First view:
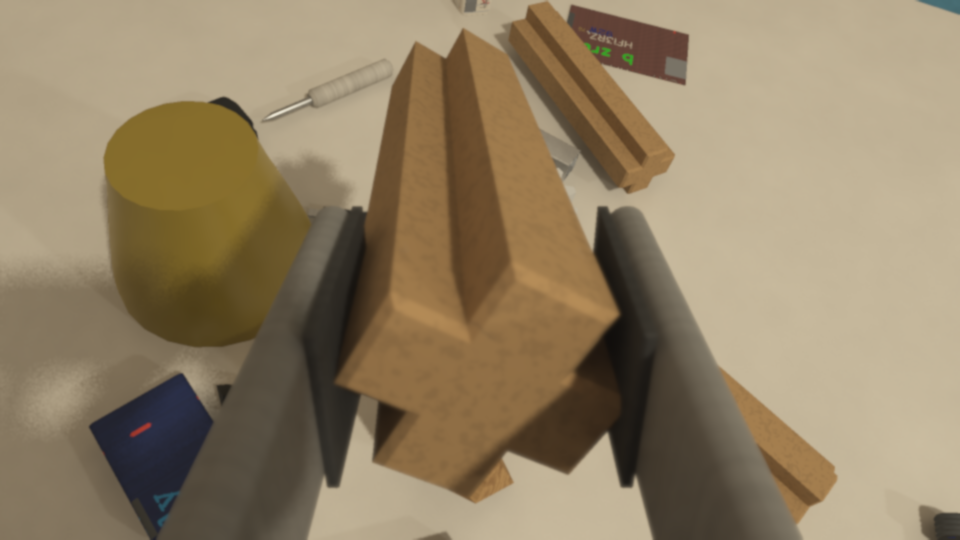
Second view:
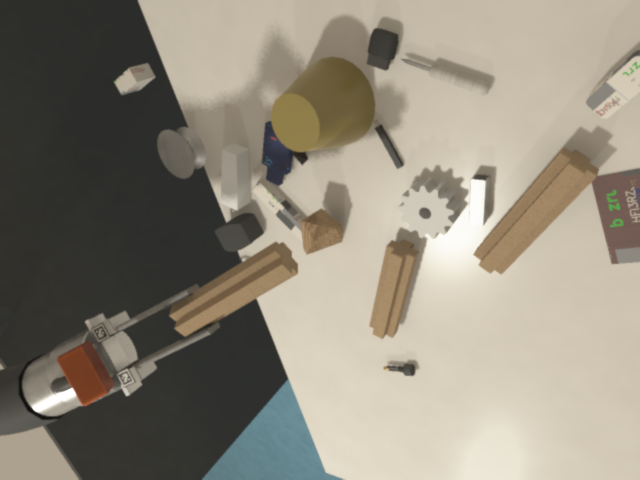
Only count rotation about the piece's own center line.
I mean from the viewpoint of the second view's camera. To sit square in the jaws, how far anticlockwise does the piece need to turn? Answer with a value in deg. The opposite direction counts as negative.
-31
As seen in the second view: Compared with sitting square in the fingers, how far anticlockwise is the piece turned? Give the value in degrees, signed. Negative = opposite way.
31
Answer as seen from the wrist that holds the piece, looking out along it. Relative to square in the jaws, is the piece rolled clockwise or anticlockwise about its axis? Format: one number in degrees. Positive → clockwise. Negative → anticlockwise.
31
